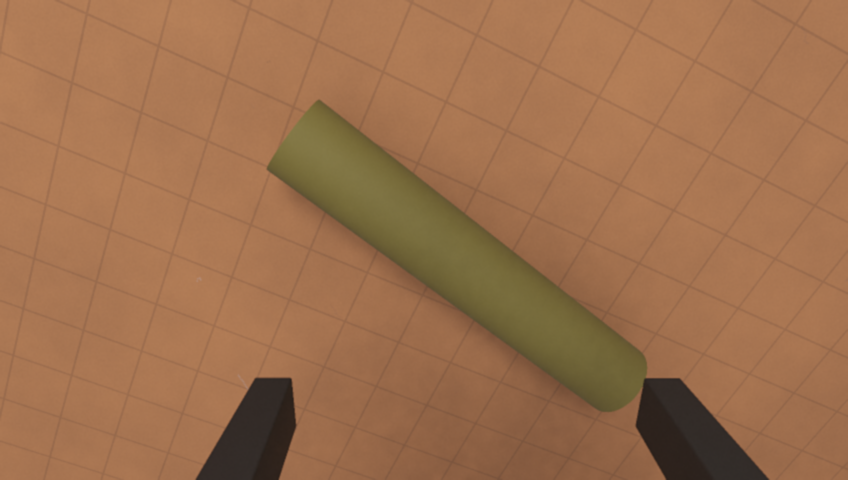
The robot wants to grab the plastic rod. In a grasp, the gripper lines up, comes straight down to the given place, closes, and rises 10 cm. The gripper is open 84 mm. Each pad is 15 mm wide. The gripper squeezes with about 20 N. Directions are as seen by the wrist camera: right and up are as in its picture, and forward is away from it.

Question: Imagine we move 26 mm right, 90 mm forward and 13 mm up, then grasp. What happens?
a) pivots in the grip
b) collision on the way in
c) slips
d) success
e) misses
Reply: c

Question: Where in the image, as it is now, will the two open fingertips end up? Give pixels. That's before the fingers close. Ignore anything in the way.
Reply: (411, 303) and (611, 304)

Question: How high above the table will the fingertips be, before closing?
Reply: 21 mm

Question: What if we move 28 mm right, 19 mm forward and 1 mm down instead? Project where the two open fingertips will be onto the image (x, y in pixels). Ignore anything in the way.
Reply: (411, 384) and (711, 384)

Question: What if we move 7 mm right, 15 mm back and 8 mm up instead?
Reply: (309, 386) and (700, 386)
